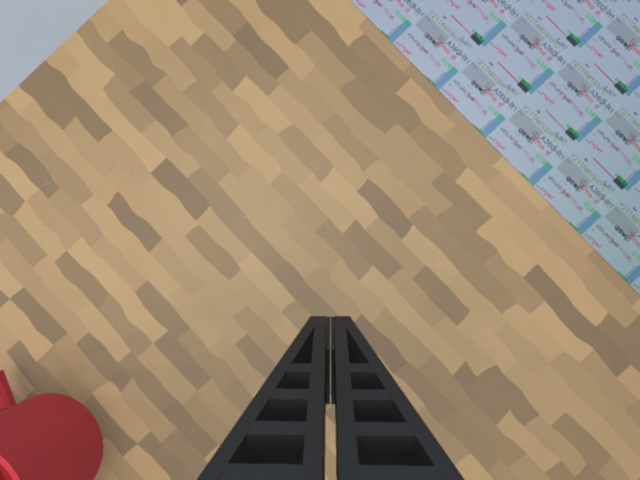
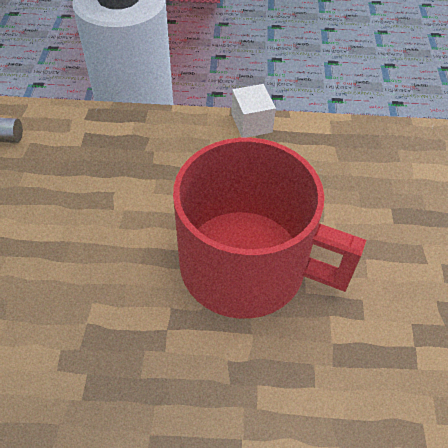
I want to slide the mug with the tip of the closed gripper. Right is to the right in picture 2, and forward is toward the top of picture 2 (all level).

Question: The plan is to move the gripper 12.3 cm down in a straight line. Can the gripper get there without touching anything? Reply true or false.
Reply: true
